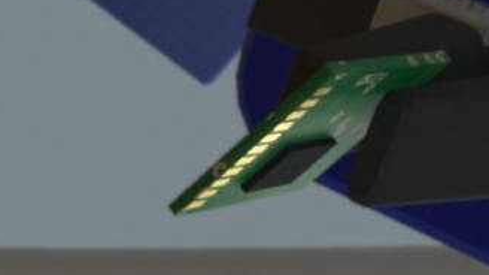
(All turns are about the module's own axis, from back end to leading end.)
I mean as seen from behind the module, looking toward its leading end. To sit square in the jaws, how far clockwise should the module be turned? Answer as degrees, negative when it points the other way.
28
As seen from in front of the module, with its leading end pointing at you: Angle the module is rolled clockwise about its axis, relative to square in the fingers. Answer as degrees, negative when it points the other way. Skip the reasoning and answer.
28
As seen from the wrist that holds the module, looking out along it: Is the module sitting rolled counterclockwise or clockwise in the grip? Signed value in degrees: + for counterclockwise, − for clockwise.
28
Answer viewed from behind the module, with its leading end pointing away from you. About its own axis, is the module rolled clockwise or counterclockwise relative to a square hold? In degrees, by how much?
28° counterclockwise
